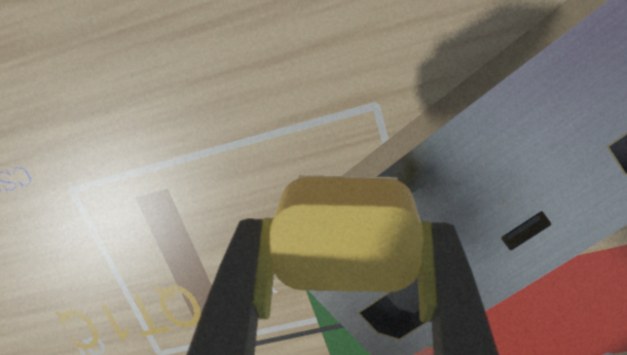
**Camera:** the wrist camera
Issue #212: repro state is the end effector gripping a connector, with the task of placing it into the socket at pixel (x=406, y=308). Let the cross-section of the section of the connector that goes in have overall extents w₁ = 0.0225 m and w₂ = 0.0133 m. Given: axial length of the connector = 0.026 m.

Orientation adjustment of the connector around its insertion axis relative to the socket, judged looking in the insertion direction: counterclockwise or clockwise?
counterclockwise
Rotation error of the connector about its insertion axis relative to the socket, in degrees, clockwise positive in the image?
+41
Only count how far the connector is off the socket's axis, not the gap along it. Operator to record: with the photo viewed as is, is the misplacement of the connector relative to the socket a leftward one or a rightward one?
Leftward
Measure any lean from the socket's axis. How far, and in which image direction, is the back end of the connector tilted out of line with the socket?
4° to the right
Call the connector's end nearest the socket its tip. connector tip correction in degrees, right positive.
4
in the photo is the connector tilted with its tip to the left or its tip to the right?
left
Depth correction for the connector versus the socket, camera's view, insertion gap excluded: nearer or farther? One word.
farther
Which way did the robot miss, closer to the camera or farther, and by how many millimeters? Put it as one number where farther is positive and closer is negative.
-35.9 mm
